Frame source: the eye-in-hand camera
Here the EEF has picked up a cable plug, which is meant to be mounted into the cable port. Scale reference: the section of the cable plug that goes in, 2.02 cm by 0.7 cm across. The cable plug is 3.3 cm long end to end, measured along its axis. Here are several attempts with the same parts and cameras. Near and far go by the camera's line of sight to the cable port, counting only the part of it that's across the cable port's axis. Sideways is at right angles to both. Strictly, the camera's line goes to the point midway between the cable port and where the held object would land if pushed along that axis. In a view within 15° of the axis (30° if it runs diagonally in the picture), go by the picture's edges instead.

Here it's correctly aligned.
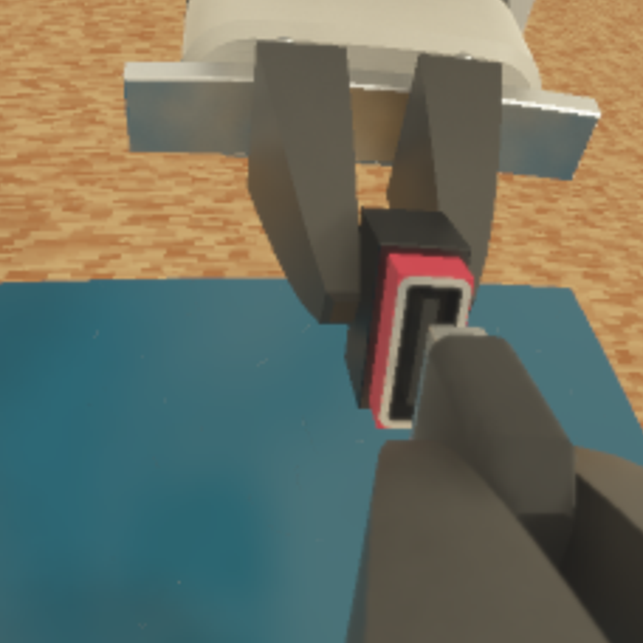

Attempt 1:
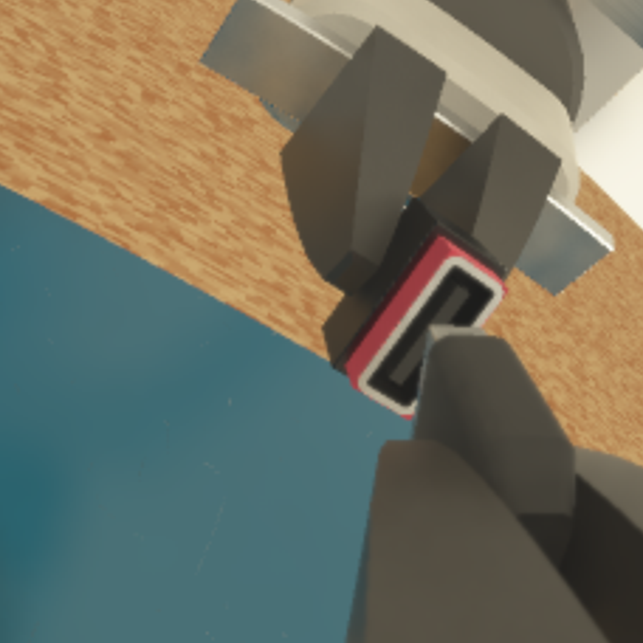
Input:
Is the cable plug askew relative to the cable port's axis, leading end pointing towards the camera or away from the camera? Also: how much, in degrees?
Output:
4° towards

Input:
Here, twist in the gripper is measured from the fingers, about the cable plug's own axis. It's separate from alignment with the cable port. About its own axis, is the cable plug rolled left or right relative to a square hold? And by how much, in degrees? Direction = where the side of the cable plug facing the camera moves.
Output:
0°

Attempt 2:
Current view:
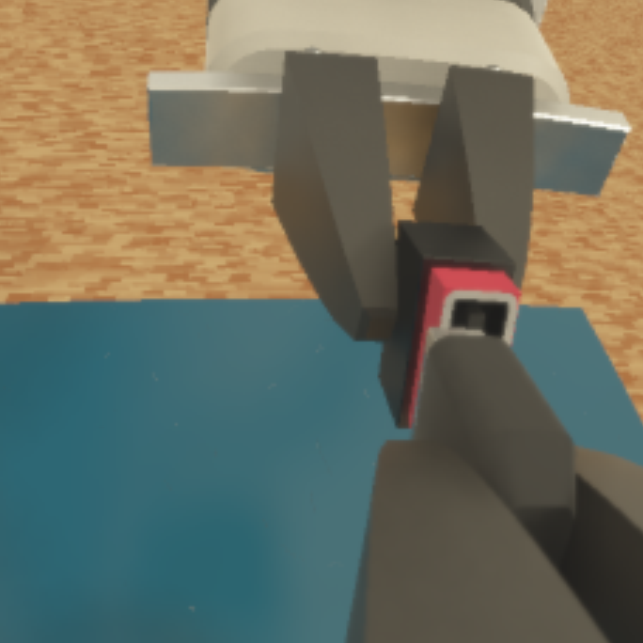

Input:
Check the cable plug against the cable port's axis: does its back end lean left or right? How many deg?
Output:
0°

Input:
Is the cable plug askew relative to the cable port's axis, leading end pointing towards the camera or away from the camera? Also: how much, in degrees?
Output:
0°

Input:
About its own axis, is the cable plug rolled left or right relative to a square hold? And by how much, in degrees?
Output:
0°

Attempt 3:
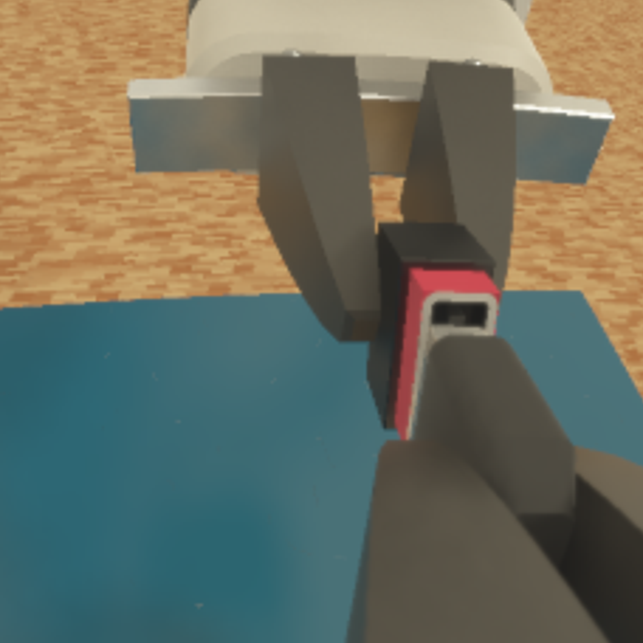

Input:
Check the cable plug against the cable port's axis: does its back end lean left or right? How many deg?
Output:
1° left

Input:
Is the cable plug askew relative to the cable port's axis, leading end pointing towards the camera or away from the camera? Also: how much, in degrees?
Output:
1° towards

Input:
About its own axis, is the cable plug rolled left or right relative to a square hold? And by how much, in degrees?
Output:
0°

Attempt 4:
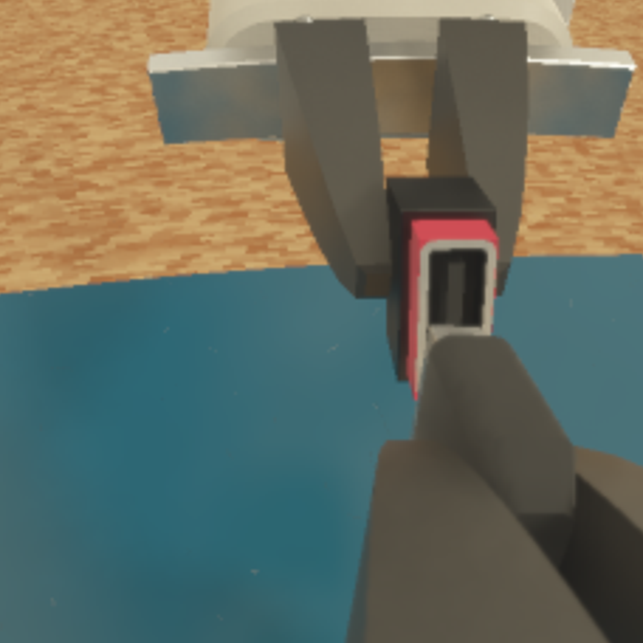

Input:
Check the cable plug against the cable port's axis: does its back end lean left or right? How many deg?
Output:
4° right

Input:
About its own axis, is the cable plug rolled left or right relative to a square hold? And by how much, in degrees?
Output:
0°

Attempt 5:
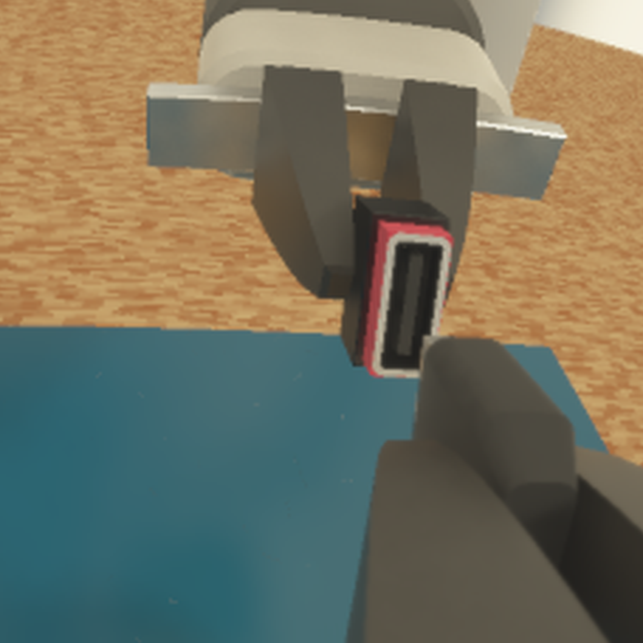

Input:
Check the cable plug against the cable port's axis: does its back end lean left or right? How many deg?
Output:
0°

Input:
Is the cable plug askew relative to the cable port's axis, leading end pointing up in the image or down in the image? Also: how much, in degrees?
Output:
0°

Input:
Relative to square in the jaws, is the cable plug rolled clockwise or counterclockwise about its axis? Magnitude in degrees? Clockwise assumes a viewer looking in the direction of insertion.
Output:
0°

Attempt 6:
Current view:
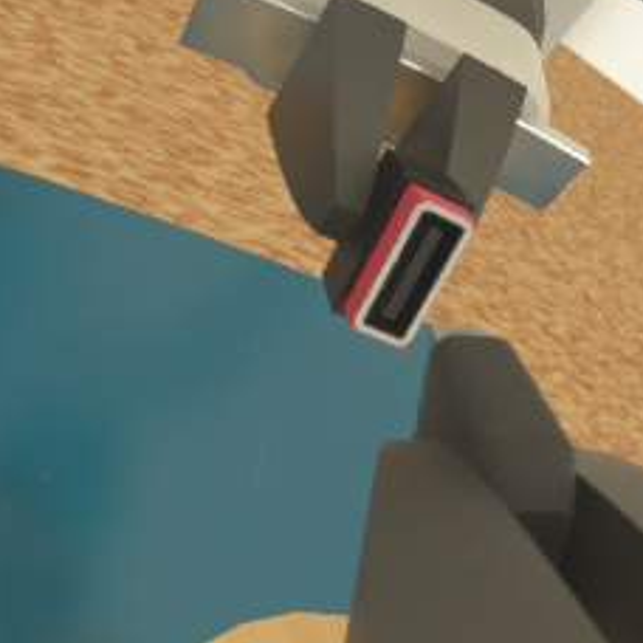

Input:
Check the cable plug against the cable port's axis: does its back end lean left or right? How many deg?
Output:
1° left

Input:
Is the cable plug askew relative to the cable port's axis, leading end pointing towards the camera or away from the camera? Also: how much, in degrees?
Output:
1° away

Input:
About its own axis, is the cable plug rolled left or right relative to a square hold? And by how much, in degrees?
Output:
0°
